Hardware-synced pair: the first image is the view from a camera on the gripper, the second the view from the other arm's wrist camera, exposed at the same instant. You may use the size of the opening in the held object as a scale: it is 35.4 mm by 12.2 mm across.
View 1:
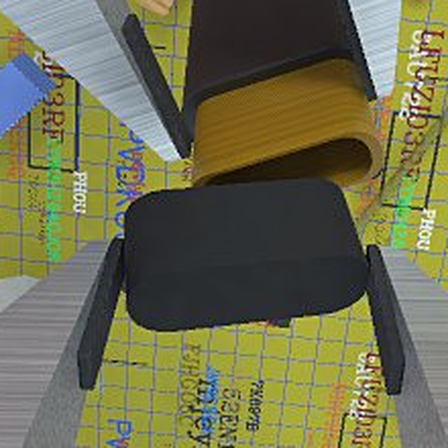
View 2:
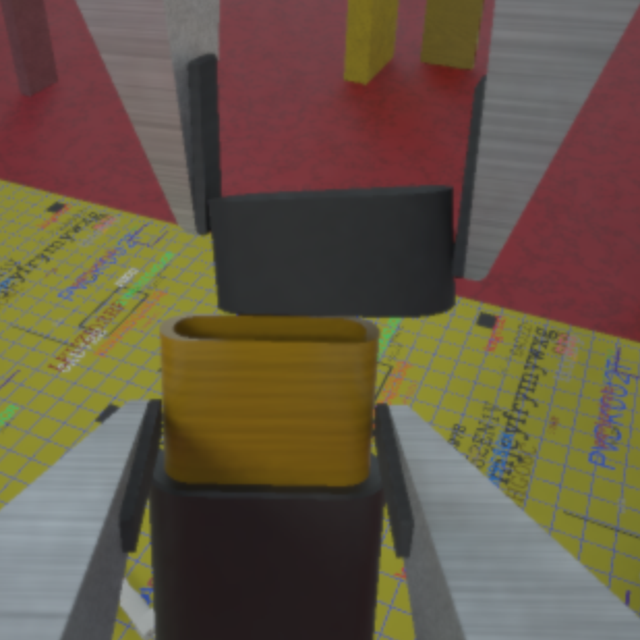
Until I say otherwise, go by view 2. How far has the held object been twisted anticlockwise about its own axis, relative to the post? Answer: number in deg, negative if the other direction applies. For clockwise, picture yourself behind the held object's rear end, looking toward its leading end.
-22
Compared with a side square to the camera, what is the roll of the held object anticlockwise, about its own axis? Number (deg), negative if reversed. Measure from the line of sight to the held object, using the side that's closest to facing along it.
-18
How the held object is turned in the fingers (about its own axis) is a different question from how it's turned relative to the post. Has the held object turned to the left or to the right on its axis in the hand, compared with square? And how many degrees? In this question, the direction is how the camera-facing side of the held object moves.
left, 1 degree
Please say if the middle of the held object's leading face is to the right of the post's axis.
yes
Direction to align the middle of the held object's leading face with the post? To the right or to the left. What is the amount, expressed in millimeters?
left, 10 mm
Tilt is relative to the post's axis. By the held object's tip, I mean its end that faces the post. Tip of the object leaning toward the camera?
Yes
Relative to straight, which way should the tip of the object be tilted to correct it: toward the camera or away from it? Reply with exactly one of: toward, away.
away
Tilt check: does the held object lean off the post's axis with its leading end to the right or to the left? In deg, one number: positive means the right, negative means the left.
6
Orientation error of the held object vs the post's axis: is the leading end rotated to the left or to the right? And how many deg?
right, 6 degrees
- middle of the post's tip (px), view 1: [286, 178]
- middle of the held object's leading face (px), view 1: [236, 213]
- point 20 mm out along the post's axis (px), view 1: [293, 260]
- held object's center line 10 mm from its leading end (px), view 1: [245, 258]
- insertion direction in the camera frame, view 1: [-0.06, -0.59, 0.81]
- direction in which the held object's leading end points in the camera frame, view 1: [-0.18, -0.66, 0.73]
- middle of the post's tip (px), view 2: [269, 328]
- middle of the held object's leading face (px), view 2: [331, 305]
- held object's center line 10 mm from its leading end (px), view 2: [328, 241]
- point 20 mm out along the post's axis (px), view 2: [272, 201]
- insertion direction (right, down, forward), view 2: [-0.02, 0.94, 0.35]
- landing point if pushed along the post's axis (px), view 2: [331, 325]
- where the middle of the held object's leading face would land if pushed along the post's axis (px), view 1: [236, 201]
